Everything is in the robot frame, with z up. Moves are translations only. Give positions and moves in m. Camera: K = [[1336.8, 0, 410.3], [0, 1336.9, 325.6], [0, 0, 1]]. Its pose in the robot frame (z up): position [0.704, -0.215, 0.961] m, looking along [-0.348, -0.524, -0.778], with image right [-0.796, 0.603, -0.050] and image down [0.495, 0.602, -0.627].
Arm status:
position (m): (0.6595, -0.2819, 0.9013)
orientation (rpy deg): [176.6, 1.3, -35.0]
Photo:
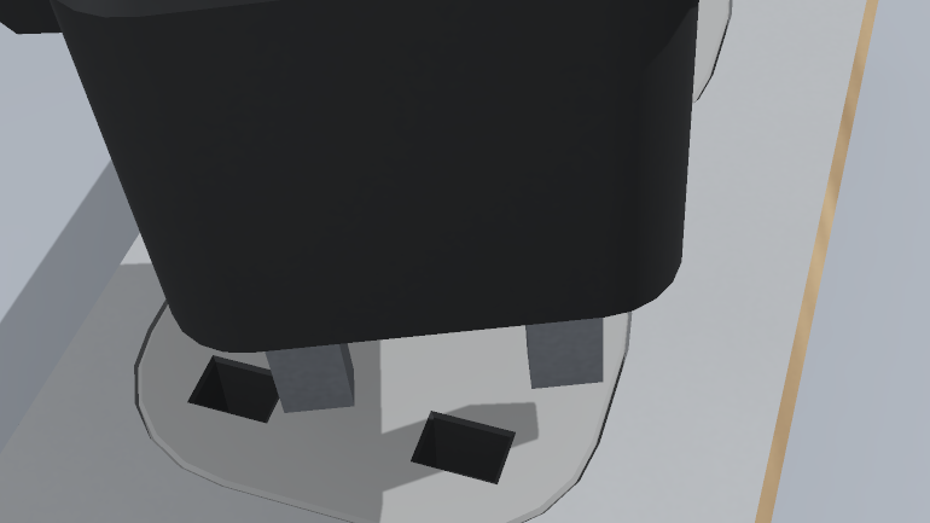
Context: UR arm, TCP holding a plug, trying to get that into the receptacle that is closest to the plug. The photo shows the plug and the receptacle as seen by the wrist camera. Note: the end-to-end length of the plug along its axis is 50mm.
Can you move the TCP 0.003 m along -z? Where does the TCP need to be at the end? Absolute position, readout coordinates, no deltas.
(0.6595, -0.2819, 0.8983)

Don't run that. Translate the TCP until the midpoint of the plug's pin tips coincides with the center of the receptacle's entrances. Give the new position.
(0.6644, -0.2840, 0.8976)

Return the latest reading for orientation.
[176.6, 1.3, -35.0]
